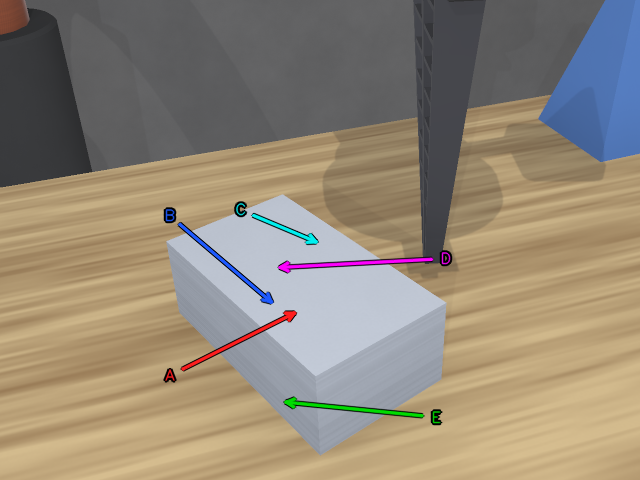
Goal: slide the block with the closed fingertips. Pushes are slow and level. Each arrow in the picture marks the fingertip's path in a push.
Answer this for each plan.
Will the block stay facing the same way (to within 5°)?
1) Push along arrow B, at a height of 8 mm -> Yes
